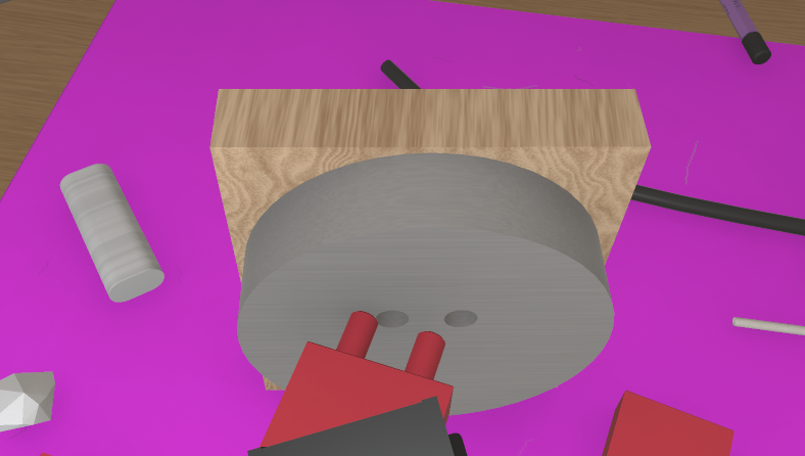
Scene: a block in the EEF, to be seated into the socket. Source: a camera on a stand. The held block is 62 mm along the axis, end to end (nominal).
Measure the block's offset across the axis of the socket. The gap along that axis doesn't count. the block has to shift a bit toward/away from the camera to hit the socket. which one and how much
away, 3.0 mm

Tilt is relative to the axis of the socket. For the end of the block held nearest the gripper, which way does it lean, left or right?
left

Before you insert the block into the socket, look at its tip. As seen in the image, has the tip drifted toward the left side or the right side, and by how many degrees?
The right side, 20 degrees

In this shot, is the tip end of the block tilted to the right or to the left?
It's tilted to the right.

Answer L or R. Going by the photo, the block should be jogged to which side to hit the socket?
R

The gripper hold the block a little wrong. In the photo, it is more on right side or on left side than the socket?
Left side

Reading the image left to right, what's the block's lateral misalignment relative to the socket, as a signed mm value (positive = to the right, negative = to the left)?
-7.1 mm
